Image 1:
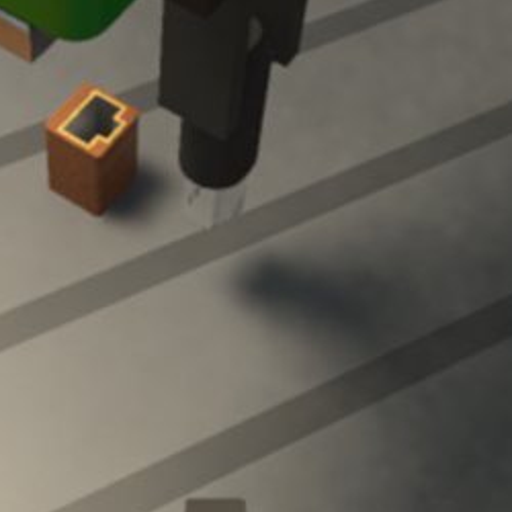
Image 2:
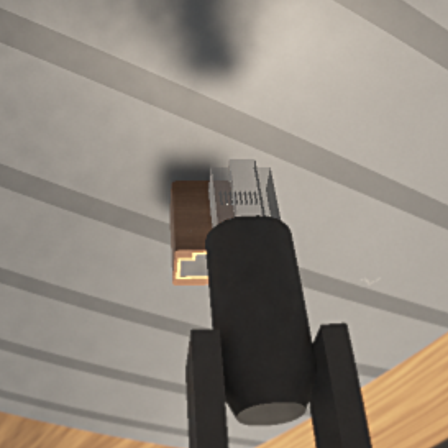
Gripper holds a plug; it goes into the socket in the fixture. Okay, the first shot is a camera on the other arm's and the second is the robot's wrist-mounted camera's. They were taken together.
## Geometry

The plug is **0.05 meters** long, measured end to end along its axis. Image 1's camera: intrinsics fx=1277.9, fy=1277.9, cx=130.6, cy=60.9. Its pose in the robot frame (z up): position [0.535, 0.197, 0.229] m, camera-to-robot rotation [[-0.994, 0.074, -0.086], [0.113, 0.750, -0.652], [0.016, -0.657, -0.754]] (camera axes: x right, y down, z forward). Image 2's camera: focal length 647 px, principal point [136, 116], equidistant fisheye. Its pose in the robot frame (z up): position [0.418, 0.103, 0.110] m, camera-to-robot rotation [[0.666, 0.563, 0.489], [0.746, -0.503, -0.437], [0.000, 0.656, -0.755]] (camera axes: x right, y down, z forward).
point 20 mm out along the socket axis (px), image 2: [211, 342]
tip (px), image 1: [212, 203]
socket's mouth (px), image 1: [92, 119]

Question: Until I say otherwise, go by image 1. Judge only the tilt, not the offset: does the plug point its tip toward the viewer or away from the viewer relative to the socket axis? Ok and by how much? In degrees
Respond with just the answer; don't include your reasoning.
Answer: 0°
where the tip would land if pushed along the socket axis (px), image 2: [238, 172]
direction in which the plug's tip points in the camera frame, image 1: [-0.02, 0.66, 0.75]
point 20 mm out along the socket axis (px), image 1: [91, 55]
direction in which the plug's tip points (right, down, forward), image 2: [0.00, -0.66, 0.76]
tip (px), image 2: [239, 178]
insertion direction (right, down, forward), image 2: [0.00, -0.66, 0.76]

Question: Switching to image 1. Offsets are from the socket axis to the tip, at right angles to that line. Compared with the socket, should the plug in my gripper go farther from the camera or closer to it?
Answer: It should go farther from the camera.
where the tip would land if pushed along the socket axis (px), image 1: [212, 208]
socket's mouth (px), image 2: [205, 268]
